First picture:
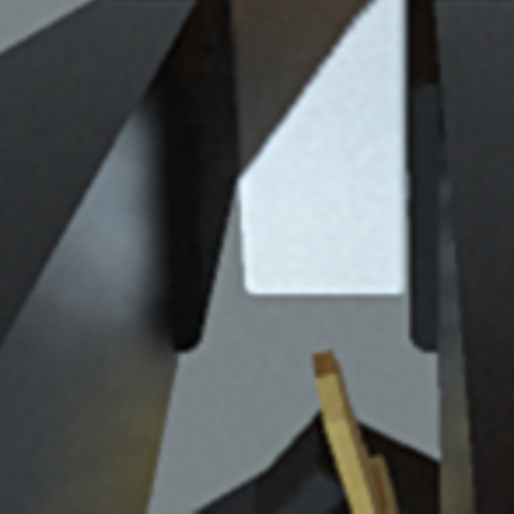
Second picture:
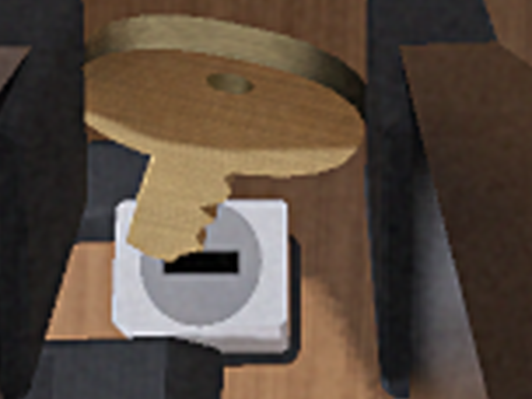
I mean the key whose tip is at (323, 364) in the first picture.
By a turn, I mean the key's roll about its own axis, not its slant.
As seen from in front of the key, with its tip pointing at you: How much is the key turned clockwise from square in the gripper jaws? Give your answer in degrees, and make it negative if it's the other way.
-9
